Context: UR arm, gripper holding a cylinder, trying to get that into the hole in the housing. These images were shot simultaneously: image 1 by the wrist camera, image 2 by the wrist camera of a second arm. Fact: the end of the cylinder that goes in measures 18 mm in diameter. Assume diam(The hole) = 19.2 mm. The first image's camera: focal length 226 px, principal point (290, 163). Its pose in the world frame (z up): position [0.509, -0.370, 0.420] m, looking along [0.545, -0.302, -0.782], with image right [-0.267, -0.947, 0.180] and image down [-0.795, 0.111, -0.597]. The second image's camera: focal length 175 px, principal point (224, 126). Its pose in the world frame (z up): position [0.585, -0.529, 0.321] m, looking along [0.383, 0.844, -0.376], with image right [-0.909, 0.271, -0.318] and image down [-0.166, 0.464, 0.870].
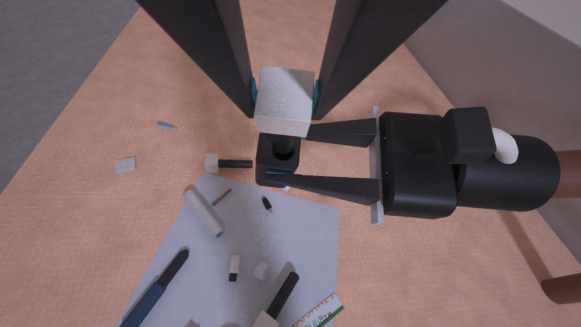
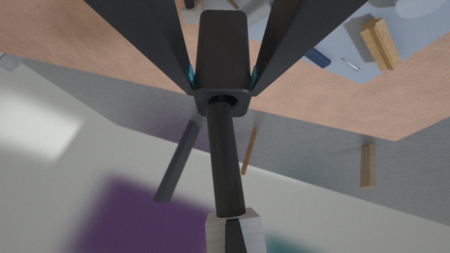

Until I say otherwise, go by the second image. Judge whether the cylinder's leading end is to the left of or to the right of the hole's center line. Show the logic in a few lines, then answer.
Leading end at (217, 104), hole at (223, 103)
Gap along the axis ≈ 1.3 mm
Pushed straight in, it lands at (217, 103)
Its miss has a component of 5.9 px to the left
Scale that way ≈ 1.38 px/mm
Offset = 5.9 / 1.38 = 4.3 mm
=> left
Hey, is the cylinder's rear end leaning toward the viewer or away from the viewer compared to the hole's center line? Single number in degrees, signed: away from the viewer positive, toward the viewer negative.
+6
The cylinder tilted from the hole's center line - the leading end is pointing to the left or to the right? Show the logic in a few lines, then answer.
Leading end at (217, 104)
50 mm back along its center line: (226, 176)
If it were straight, that would be at (216, 176)
The difference has a component of 10.7 px to the right
At about 1.6 px/mm, that's 10.7 / 1.6 = 6.7 mm
Its rear end leans asin(6.7 / 50) = 8° that way, so its leading end points to the left
=> left
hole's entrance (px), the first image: (283, 149)
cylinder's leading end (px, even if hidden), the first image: (283, 145)
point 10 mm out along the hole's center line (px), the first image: (284, 145)
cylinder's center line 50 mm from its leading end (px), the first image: (284, 125)
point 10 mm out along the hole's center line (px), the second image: (223, 115)
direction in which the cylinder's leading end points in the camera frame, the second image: [-0.12, -0.95, 0.28]
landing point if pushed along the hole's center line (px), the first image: (283, 145)
